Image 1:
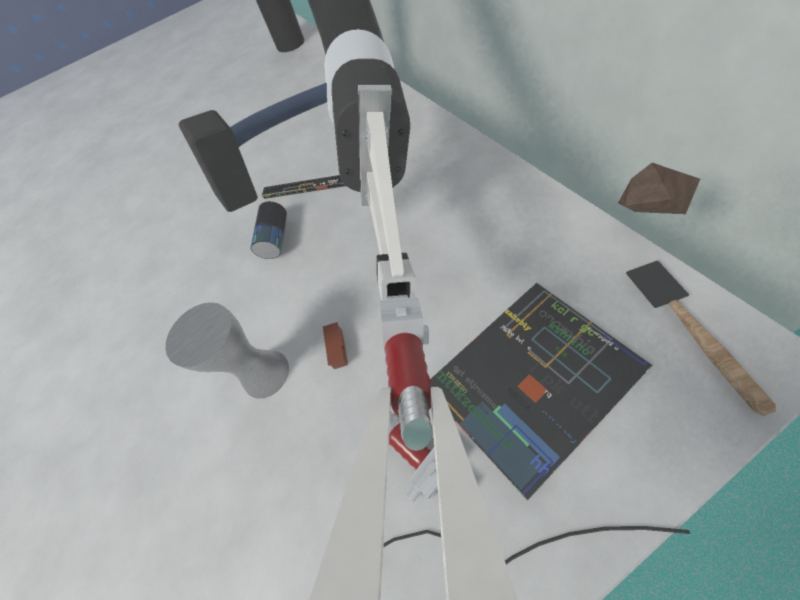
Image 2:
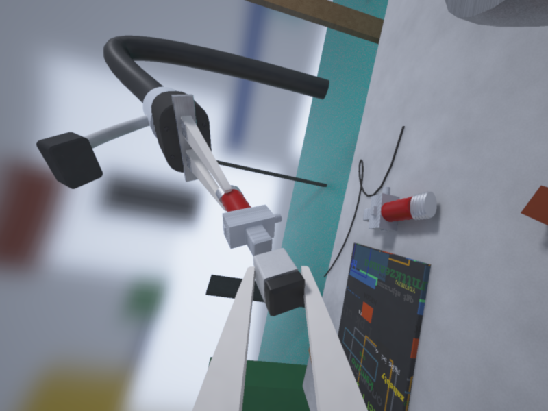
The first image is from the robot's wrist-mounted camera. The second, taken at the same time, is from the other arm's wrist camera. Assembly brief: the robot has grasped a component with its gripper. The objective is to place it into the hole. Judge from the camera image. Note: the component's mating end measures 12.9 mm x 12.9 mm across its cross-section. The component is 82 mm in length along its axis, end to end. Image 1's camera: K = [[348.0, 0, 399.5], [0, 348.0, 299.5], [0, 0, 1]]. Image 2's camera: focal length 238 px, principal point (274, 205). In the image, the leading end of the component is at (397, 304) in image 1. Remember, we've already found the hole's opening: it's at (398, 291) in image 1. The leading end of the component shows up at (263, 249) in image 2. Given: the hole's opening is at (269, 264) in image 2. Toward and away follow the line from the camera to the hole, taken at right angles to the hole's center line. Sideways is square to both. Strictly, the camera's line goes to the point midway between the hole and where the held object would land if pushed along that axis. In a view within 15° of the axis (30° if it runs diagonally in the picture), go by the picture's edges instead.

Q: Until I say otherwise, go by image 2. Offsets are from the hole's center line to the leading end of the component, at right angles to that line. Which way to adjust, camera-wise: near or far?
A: Far.

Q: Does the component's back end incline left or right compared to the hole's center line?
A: Left

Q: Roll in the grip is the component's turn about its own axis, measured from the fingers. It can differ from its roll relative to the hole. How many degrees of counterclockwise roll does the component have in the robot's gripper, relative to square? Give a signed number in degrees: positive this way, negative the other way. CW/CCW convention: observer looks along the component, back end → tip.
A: 1

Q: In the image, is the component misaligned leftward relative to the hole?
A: No

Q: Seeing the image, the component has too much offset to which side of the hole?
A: The right

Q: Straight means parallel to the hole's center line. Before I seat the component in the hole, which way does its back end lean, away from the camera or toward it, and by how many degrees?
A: Toward the camera, by 5 degrees.

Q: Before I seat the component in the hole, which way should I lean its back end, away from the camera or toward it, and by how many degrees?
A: Away from the camera, by 5 degrees.

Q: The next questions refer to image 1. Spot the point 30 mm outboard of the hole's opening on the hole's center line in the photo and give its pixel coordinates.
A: (408, 326)

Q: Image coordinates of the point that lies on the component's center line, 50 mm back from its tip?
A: (407, 370)

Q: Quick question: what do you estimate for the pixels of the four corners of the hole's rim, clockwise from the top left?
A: (386, 283), (410, 281), (409, 299), (386, 302)

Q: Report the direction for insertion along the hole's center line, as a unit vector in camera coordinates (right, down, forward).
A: [-0.17, -0.63, 0.76]

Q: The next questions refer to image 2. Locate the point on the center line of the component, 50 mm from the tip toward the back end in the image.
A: (238, 208)

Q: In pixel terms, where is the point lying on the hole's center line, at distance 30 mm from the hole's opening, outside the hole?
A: (254, 236)

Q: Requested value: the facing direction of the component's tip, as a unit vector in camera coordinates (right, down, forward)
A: [0.43, 0.50, -0.75]

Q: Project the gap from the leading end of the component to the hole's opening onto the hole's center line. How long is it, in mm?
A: 11.5 mm

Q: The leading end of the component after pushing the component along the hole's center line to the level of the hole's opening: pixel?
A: (269, 260)

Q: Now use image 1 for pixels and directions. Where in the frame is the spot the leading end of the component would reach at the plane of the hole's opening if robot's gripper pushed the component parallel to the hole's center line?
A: (393, 292)
